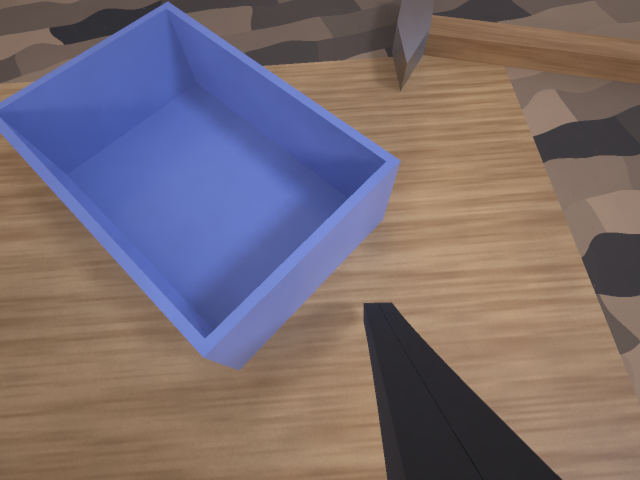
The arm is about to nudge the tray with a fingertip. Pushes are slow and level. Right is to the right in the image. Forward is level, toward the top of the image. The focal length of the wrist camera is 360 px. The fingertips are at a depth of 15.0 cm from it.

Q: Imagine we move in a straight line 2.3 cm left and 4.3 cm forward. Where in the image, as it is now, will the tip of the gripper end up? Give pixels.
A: (321, 219)

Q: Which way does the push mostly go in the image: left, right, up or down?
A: up

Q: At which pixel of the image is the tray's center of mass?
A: (205, 179)

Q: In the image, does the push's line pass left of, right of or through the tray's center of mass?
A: Right of it

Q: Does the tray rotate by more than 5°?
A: Yes
